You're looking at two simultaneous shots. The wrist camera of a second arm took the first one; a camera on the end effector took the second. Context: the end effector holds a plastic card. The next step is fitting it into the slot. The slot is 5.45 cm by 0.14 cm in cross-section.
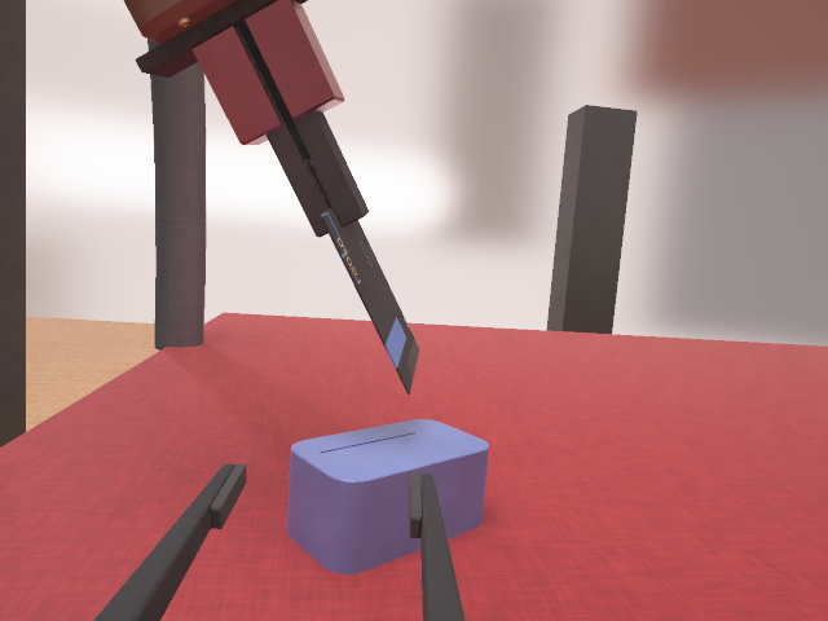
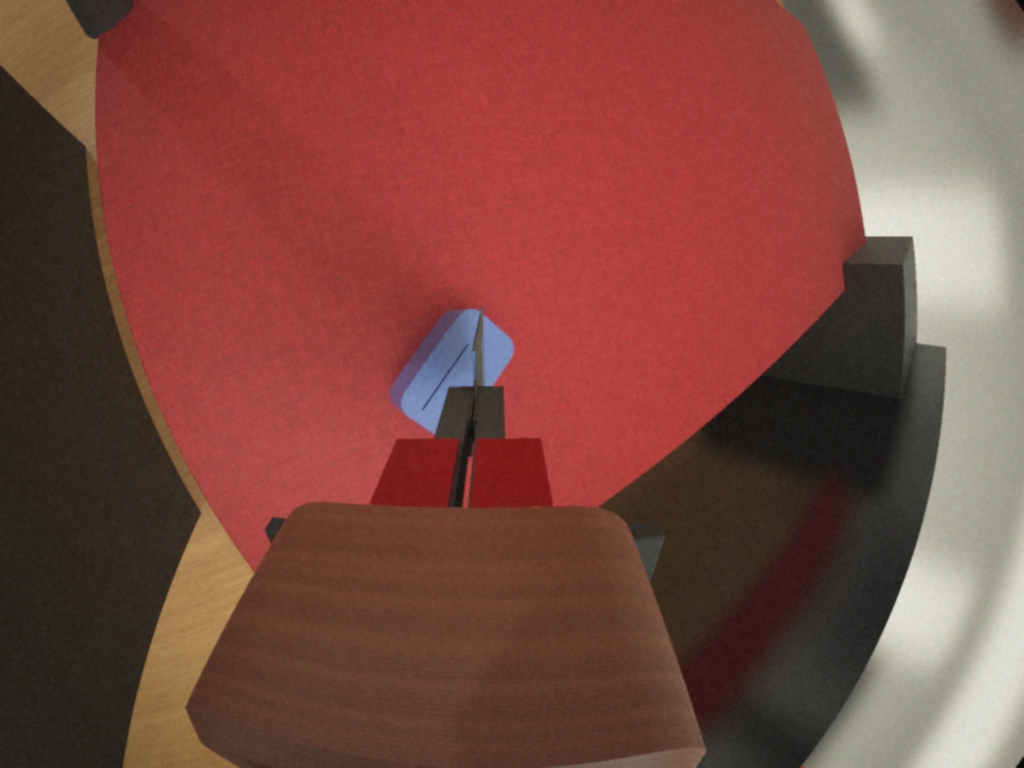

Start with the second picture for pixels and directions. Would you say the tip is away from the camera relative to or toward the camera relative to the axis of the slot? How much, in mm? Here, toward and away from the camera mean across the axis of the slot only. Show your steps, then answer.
The second picture: tip at (483, 348), slot at (445, 376)
The first picture: tip at (414, 370), slot at (371, 442)
Let g be the gap along the axis, d the offset away from the second picture's camera, and s the offset downward in the second picture
s ≈ -23.6 mm
In the second picture it looks 15.6 mm out along the axis: 0.36 g + 0.93 d + 0.11 s = 15.6
In the first picture it looks 35.0 mm out along the axis: 0.94 g - 0.17 d - 0.29 s = 35.0
Solving: g = 31.3 mm, d = 7.4 mm
=> Away, 7.4 mm
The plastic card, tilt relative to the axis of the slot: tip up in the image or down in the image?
Up
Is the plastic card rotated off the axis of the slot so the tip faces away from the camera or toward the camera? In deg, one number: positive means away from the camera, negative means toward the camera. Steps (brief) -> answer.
Tip at (483, 348)
50 mm back along its center line: (479, 378)
If it were straight, that would be at (525, 354)
The difference has a component of 32.2 px toward the camera
At about 1.77 px/mm, that's 32.2 / 1.77 = 18.2 mm
Its rear end leans asin(18.2 / 50) = 21° that way, so its tip points away from the camera
=> 21
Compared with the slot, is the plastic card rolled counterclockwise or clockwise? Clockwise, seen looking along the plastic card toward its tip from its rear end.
Counterclockwise
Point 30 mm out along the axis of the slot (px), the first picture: (375, 378)
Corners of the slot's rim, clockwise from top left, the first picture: (320, 451), (413, 432), (415, 433), (322, 452)
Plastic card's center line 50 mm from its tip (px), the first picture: (370, 278)
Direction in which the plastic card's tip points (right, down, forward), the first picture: [0.41, 0.88, 0.24]
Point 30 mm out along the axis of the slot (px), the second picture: (461, 382)
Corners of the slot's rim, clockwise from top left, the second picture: (466, 344), (468, 345), (424, 409), (422, 408)
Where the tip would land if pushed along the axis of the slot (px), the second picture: (464, 345)
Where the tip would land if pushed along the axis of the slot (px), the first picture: (409, 432)
